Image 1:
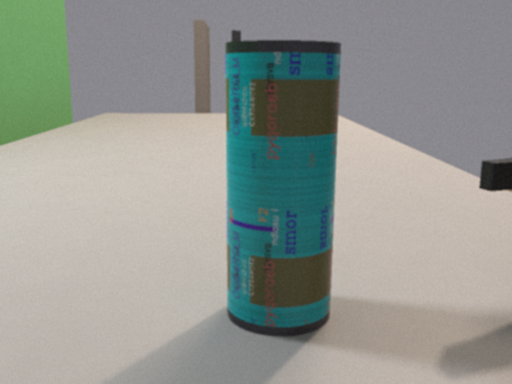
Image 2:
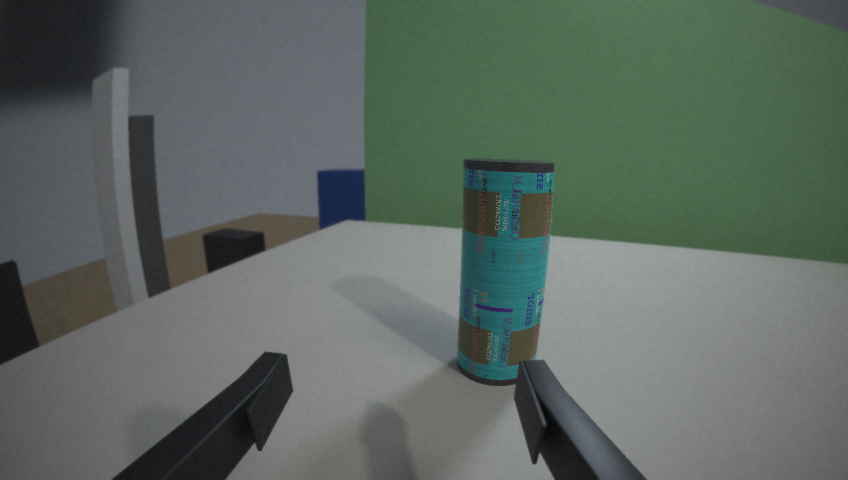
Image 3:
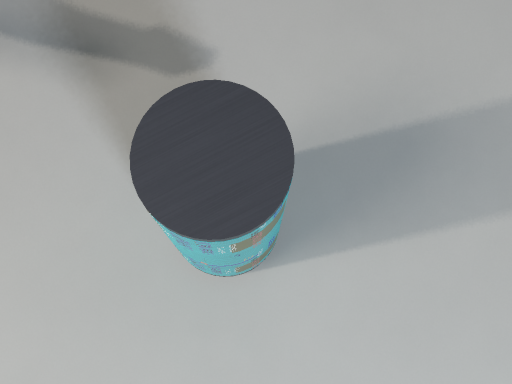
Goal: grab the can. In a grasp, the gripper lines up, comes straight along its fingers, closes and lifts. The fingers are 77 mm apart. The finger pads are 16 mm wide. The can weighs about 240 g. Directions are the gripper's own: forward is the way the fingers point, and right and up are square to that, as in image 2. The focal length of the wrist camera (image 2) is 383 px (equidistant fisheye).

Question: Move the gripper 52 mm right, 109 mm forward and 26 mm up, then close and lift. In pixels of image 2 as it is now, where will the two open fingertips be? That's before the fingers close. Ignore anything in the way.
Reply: [438, 230] and [566, 232]

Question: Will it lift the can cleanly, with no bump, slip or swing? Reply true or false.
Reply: true

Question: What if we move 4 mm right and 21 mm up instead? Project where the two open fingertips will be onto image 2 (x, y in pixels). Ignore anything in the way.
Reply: [291, 319] and [534, 324]

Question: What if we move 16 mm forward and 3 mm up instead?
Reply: [303, 342] and [509, 347]

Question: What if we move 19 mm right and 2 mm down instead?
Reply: [342, 381] and [567, 381]
